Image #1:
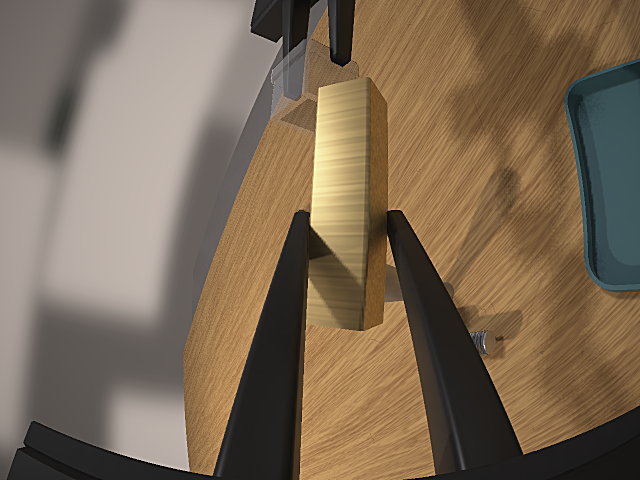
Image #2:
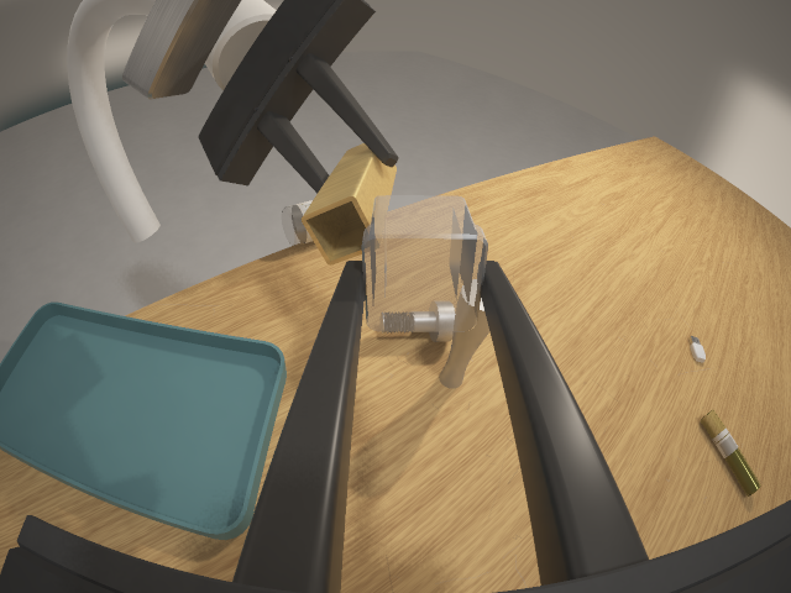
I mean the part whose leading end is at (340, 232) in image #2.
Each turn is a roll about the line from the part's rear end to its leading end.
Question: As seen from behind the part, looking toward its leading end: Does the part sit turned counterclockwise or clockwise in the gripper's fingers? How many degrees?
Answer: Counterclockwise, 27 deg
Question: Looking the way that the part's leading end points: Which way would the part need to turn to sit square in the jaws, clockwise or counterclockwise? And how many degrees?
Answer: Clockwise, 27 deg
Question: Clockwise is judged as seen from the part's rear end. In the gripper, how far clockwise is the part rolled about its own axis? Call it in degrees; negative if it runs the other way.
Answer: -27
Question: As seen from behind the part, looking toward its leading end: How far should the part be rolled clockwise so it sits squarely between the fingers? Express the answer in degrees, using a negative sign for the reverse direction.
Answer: +27
